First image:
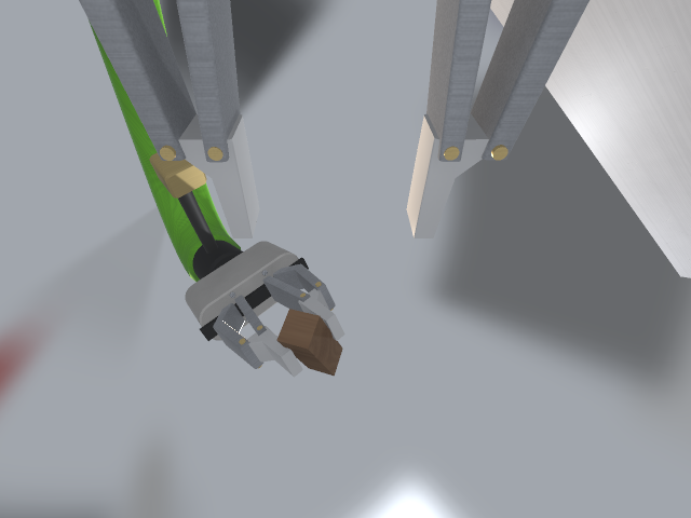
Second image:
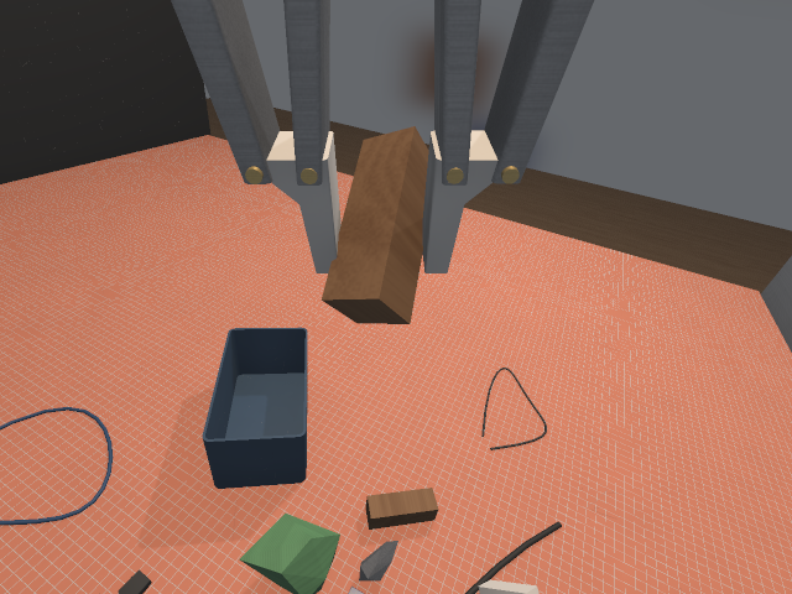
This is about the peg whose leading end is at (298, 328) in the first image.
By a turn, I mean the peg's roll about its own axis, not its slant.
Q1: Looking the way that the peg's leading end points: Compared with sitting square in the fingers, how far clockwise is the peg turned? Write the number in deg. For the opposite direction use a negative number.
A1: 29

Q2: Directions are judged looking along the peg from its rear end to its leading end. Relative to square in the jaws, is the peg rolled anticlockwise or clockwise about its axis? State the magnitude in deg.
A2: Clockwise, 29 degrees

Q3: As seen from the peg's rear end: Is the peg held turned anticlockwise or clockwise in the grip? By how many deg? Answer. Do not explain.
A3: Clockwise, 29 degrees

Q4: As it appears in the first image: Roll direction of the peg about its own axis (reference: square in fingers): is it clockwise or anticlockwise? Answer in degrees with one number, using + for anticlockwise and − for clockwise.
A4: 29
